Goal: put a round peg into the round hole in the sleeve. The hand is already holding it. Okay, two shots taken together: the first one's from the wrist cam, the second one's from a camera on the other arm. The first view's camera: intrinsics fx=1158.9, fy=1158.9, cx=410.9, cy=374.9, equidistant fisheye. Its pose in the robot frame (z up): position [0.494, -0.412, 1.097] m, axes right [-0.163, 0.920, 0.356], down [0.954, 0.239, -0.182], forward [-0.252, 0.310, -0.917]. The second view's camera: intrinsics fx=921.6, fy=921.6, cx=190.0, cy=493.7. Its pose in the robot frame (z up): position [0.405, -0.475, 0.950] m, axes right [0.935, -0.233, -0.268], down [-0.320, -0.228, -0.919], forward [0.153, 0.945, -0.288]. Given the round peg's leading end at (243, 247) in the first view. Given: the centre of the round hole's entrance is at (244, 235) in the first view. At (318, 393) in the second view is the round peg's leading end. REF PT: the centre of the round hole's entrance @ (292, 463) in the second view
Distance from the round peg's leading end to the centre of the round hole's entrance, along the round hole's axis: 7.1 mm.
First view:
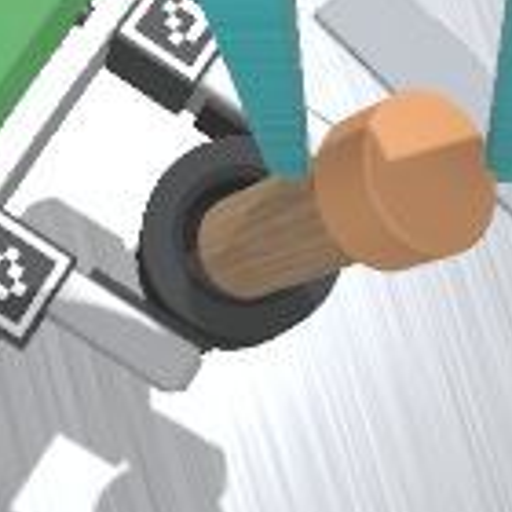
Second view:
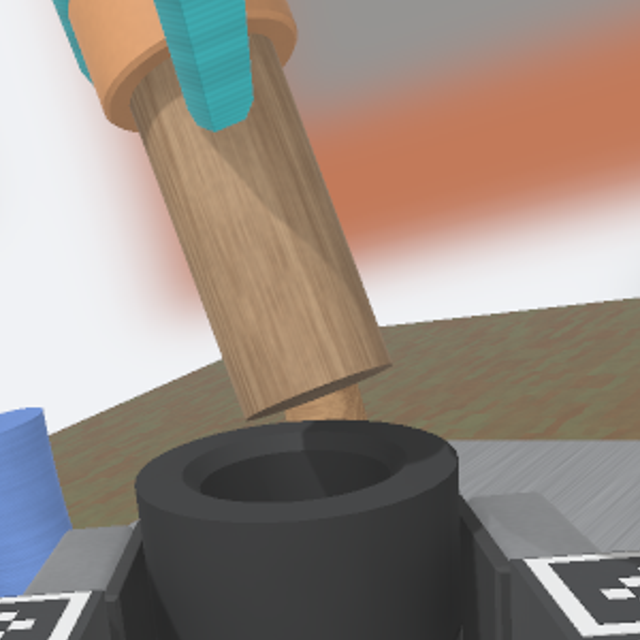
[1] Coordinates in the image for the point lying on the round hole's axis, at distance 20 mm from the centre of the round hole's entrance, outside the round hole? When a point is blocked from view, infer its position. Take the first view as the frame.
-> (262, 210)
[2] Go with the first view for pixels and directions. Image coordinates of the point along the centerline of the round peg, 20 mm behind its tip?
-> (316, 217)
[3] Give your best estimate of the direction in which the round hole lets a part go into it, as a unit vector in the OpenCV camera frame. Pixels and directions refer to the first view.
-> [-0.27, 0.06, 0.96]
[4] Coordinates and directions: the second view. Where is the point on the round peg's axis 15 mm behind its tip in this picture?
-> (268, 257)
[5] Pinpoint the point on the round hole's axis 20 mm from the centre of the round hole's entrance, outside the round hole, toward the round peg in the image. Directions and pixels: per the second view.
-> (276, 270)
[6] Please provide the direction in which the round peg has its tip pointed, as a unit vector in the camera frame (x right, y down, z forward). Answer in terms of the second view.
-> [0.35, 0.94, -0.02]
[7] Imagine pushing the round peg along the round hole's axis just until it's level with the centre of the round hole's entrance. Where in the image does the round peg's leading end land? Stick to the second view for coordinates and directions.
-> (323, 458)
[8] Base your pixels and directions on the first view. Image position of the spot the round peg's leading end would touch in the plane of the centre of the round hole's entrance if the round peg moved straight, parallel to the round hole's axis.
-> (237, 254)
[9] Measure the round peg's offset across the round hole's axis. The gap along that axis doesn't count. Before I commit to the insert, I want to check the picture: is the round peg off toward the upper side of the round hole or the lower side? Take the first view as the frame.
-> It's off toward the lower side in the picture.
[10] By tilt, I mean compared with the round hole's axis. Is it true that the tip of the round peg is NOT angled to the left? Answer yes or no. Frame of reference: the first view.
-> no
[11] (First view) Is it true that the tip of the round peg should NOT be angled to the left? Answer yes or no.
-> yes
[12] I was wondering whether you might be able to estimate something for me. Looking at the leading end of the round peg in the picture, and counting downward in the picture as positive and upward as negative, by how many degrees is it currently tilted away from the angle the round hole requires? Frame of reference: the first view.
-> +4.0°
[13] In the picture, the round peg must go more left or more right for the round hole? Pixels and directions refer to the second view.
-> More left
